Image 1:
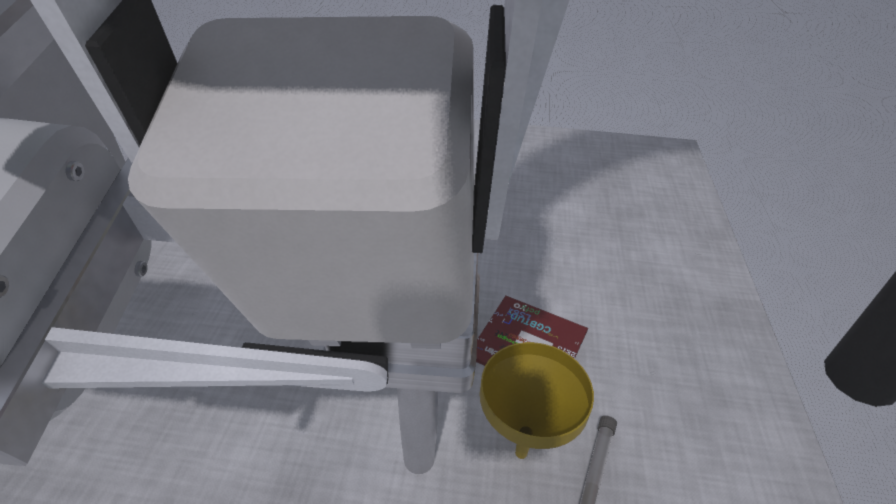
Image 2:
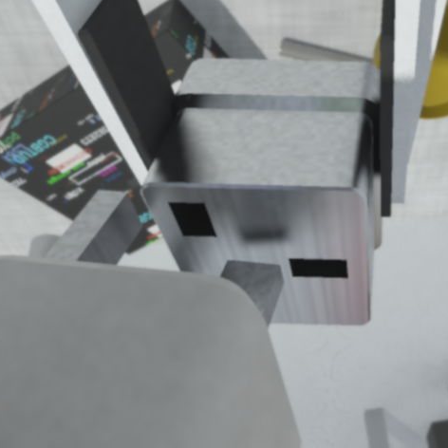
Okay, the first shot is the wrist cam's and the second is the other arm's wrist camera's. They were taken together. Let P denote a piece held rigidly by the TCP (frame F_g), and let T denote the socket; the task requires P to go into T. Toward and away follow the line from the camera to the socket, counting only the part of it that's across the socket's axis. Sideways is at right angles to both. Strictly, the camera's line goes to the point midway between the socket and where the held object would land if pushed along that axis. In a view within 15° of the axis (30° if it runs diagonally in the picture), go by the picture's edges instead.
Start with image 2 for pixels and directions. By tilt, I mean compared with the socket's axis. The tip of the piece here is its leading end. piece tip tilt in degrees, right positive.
6.8
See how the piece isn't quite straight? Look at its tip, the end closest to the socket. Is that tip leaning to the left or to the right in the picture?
Right
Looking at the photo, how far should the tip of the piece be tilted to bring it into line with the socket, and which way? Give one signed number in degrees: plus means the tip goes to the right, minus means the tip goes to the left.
-6.8°
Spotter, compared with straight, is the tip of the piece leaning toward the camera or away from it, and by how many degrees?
Away from the camera, 1.5°
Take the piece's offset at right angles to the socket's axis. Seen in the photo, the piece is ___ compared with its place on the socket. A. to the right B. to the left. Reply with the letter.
B
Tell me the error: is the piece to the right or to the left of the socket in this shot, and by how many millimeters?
To the left, 9 millimeters
